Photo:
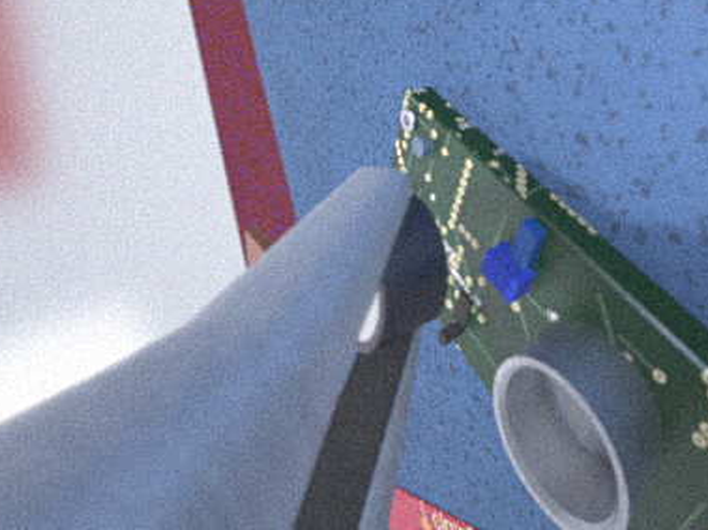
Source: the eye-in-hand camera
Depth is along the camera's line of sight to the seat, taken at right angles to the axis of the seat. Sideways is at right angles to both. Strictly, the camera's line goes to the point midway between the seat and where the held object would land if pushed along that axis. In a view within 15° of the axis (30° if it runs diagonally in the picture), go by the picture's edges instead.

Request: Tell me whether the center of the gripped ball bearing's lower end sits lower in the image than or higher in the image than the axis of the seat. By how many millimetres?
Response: higher, 34.9 mm
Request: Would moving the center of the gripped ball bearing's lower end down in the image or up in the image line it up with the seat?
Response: down
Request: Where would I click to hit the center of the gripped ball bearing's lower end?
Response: (412, 255)
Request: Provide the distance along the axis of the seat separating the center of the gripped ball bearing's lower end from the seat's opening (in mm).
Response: 8.1 mm
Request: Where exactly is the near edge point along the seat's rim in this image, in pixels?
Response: (592, 430)
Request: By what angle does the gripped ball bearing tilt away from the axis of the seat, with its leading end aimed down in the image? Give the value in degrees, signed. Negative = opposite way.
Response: 4.2
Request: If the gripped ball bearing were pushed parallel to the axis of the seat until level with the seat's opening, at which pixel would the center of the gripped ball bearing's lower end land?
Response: (451, 236)
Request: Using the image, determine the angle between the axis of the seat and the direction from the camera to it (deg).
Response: 59.5°
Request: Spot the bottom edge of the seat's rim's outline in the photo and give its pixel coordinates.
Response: (595, 528)
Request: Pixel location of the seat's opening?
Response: (551, 445)
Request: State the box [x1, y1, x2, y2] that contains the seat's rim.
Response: [501, 370, 614, 529]
